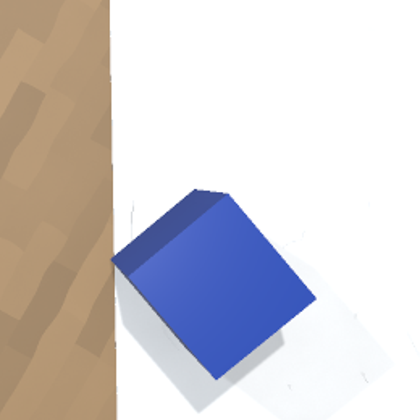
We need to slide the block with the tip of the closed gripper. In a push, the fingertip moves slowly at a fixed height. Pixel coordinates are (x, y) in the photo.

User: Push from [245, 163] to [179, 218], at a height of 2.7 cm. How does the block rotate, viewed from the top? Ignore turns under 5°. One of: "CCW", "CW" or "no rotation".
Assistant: CCW
